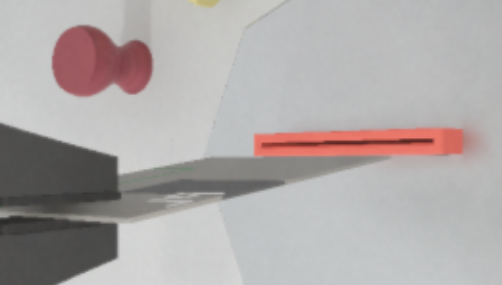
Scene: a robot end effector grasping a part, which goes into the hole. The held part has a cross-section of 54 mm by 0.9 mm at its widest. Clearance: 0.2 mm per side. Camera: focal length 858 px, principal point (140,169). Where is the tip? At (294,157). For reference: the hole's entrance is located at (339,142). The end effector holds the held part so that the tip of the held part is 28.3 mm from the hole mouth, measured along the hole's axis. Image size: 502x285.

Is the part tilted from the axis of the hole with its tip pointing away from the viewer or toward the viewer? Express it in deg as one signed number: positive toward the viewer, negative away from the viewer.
0
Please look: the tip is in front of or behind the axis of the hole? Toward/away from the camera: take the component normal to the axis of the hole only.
in front
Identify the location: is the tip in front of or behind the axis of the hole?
in front
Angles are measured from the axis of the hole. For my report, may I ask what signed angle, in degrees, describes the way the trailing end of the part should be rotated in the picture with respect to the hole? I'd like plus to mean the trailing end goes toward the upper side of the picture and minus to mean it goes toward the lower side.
+8°
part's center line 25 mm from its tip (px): (232,170)
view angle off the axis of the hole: 31 deg
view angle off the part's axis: 35 deg
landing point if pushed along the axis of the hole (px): (352,158)
